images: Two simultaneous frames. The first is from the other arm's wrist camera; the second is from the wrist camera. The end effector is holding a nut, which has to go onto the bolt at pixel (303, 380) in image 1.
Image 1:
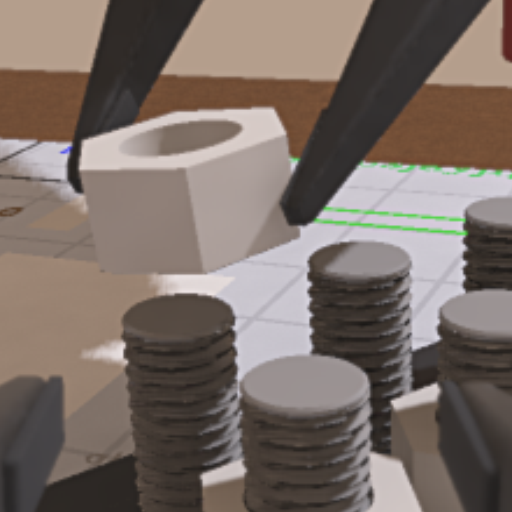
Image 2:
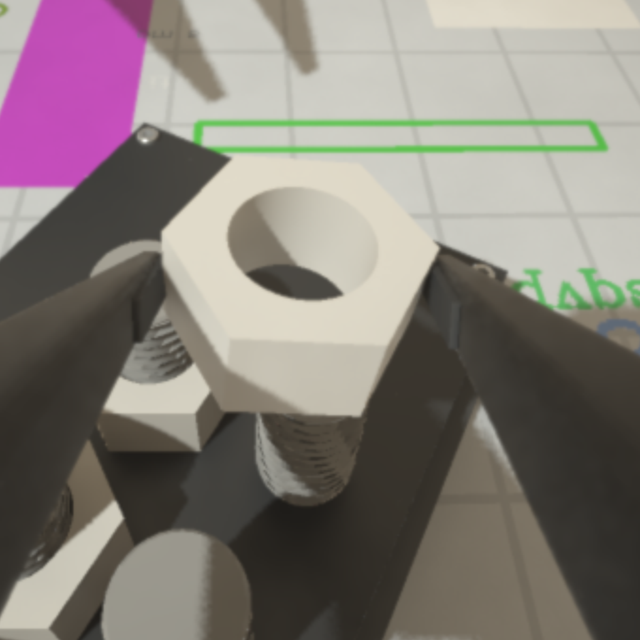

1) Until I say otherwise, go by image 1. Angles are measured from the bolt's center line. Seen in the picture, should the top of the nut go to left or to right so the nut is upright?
right

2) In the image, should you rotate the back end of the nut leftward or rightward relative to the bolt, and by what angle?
Rightward, 6°

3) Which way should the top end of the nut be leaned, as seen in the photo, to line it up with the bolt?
Right

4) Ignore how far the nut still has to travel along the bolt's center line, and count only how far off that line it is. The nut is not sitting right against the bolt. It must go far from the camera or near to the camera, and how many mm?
Near to the camera, by 26.7 mm.

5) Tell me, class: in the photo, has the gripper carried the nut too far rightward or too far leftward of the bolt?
It has carried it too far leftward.

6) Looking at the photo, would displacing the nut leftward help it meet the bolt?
No
